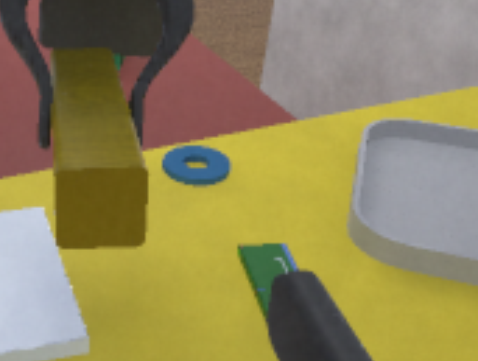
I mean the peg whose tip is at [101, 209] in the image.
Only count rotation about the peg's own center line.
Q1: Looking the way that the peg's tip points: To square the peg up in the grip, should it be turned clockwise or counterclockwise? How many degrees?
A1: counterclockwise, 7°
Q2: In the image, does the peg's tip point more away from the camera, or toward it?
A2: toward
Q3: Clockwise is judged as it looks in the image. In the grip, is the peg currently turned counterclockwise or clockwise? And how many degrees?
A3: counterclockwise, 7°
